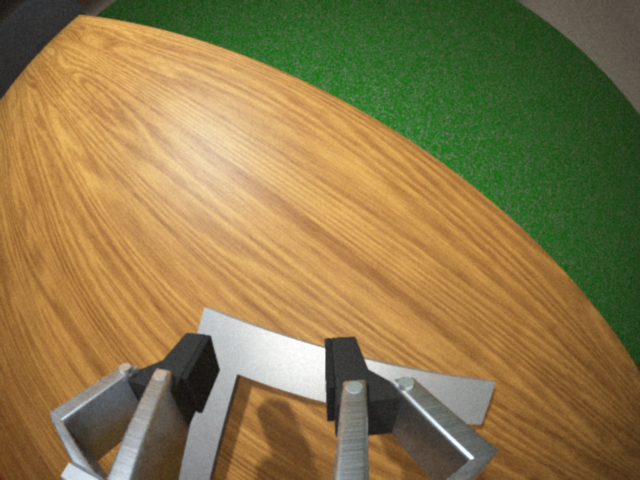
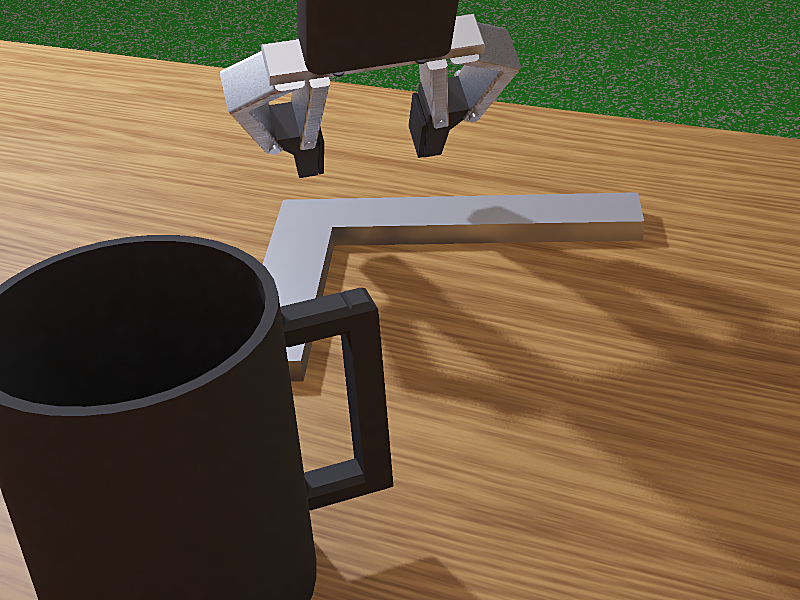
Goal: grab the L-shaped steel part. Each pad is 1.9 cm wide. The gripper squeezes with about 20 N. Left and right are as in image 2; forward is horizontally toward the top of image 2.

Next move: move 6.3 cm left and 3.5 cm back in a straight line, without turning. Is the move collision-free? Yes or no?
Yes
